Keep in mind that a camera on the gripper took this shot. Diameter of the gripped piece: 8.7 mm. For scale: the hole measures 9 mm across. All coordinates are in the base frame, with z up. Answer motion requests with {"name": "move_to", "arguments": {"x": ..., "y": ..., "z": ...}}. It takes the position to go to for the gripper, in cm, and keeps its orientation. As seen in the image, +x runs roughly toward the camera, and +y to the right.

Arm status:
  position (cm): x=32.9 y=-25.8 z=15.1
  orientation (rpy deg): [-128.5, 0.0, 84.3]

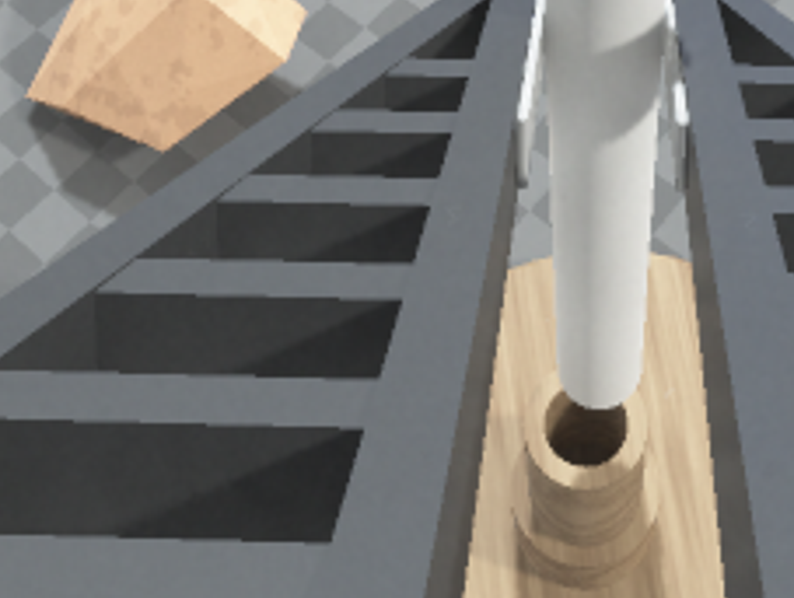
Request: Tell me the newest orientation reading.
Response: [-128.5, 0.0, 84.3]
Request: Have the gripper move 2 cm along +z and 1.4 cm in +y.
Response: {"name": "move_to", "arguments": {"x": 32.9, "y": -24.4, "z": 17.1}}
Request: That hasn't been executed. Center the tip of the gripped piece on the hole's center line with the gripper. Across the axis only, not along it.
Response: {"name": "move_to", "arguments": {"x": 33.1, "y": -26.0, "z": 15.1}}
